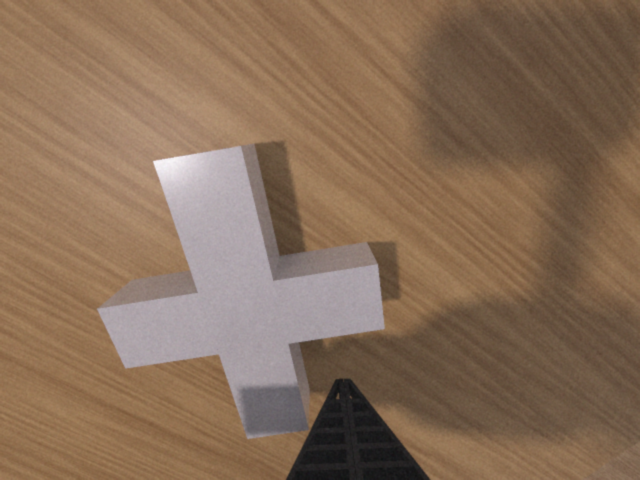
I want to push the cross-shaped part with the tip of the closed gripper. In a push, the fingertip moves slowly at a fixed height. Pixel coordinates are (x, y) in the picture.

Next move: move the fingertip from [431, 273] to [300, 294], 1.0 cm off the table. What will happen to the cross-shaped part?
It slides along with almost no turn.
